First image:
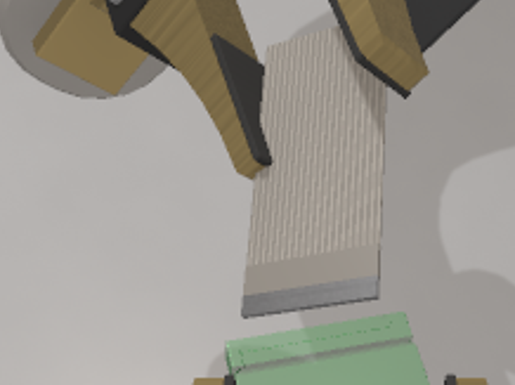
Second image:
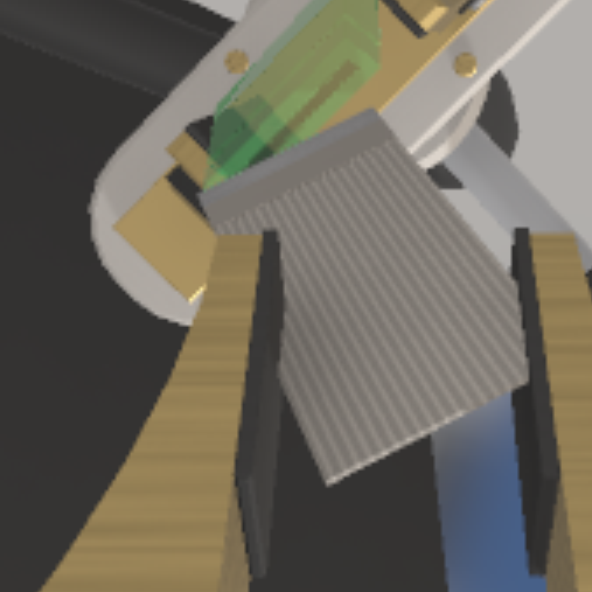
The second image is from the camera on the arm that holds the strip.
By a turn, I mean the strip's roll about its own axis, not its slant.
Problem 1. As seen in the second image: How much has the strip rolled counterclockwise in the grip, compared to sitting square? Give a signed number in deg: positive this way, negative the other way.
20
